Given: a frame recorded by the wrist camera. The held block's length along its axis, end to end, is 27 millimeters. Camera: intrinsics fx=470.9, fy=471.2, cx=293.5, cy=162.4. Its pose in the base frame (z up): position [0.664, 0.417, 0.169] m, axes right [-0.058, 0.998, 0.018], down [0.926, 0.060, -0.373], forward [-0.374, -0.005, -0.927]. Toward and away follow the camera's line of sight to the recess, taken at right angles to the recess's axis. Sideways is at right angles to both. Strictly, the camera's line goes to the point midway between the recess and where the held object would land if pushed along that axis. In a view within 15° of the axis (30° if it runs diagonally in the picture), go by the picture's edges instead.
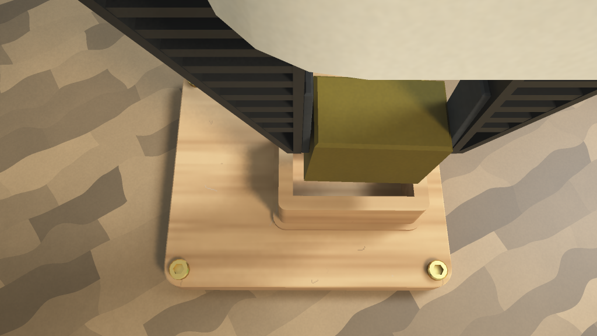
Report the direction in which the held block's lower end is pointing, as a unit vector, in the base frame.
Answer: [-0.03, -0.06, -1.00]
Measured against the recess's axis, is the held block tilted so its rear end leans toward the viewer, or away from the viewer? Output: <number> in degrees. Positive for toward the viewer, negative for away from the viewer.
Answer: 1
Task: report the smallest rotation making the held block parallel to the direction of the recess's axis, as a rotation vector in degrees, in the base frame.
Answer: [3, -2, 0]
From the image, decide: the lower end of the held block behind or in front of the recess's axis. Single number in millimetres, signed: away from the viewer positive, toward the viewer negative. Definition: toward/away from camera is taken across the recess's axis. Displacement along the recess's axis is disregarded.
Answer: -4.3
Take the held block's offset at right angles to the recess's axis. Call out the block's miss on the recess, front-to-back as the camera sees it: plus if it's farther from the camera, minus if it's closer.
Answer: -4.3 mm
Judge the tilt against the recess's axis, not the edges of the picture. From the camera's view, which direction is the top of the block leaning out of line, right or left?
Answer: Right
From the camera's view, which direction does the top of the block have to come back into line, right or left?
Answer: Left
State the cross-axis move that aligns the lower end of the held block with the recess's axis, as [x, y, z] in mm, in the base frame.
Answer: [-4.5, 0.1, 0.0]
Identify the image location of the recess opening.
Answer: (352, 160)
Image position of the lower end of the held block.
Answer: (359, 152)
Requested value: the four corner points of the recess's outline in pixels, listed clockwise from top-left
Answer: (293, 125), (407, 126), (414, 196), (293, 195)
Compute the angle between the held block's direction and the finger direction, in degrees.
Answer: 5°
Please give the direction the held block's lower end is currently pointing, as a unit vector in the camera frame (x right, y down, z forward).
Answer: [-0.08, 0.34, 0.94]
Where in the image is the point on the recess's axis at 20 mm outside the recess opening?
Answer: (361, 133)
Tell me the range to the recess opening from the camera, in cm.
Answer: 15.5 cm
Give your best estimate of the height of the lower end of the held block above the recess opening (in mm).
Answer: 16.7 mm
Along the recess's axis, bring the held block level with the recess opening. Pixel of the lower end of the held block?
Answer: (351, 172)
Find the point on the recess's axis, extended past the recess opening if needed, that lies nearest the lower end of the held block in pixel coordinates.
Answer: (359, 138)
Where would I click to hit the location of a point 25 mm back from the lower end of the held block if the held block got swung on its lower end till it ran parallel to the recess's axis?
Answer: (374, 111)
